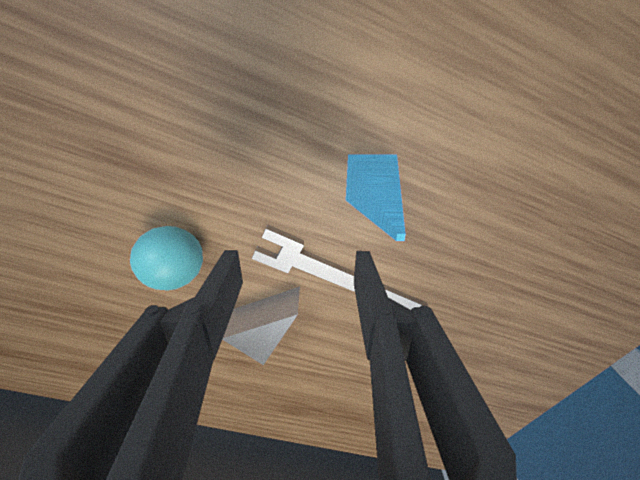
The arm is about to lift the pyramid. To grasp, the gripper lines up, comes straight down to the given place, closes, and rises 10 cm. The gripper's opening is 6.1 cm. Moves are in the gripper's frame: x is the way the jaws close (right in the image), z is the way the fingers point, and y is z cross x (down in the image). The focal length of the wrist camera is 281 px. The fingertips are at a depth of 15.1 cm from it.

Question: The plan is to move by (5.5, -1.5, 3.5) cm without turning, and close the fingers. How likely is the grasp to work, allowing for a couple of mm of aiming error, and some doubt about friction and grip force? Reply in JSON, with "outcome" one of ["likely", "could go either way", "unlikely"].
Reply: {"outcome": "likely"}

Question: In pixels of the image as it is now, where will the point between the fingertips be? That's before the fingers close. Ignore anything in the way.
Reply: (388, 215)
